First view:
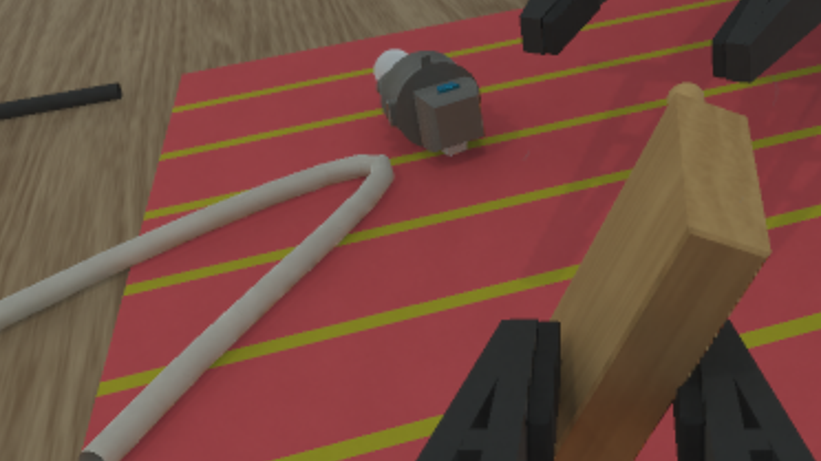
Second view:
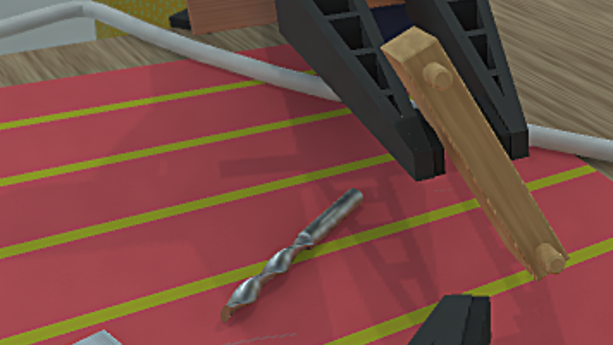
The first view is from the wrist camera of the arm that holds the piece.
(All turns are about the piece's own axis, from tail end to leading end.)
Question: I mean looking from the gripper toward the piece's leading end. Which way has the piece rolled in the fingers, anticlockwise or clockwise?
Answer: Clockwise
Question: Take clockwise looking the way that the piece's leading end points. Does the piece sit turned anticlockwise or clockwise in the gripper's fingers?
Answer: Clockwise
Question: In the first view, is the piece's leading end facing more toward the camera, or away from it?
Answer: Away
